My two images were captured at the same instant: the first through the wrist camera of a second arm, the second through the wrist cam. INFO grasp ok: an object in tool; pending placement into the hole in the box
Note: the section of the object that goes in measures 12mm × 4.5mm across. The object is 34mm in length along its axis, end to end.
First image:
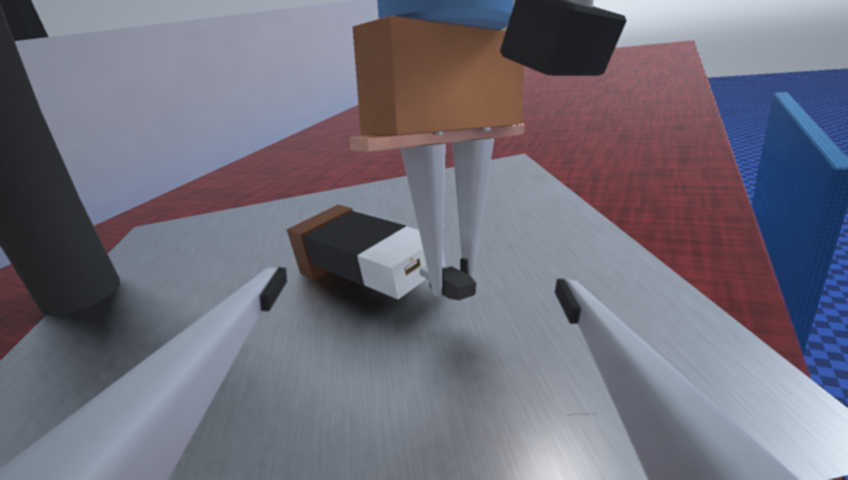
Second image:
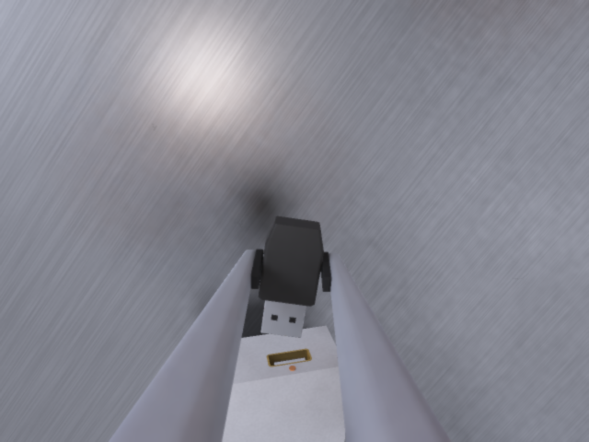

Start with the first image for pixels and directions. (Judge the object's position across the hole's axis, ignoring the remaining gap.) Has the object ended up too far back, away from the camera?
Yes
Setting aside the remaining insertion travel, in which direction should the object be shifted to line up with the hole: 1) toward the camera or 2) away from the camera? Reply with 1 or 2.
1
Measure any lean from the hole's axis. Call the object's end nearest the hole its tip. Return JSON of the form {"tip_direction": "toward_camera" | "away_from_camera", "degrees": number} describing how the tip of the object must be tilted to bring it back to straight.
{"tip_direction": "toward_camera", "degrees": 7}
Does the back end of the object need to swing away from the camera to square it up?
Yes
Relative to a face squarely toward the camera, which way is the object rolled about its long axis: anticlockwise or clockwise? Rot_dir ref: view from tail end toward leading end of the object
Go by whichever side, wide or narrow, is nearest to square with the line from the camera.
Anticlockwise
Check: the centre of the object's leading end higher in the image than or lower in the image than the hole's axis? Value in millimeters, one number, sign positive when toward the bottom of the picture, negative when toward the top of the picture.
-1.6
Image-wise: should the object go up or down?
Down
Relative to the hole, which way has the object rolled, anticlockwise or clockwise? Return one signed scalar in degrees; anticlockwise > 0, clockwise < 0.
-12
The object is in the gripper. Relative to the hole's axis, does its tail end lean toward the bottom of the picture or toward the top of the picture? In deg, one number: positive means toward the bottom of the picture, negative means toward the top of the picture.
7
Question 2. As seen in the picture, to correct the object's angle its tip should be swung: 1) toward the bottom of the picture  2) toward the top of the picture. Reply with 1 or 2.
1
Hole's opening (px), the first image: [412, 266]
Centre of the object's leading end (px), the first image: [427, 269]
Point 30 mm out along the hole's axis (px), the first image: [451, 280]
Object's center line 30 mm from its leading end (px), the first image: [461, 288]
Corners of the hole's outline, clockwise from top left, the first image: [404, 268], [419, 258], [420, 265], [406, 275]
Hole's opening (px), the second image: [289, 357]
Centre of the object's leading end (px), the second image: [281, 331]
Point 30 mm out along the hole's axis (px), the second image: [285, 269]
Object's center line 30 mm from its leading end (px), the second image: [295, 237]
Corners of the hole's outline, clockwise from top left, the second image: [268, 355], [307, 349], [310, 359], [270, 366]
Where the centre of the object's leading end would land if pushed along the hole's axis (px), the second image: [282, 359]
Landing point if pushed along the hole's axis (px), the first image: [415, 264]
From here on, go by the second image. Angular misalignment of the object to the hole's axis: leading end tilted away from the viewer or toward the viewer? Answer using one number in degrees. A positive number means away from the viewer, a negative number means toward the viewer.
-2
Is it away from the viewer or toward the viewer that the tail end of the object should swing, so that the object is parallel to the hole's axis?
Toward
